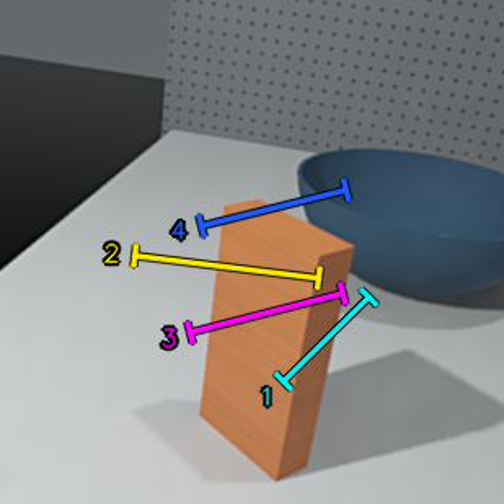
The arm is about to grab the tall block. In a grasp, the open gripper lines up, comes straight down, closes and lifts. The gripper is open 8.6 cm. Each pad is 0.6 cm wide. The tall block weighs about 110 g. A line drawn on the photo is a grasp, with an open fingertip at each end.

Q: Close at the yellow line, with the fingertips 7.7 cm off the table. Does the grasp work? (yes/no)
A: no
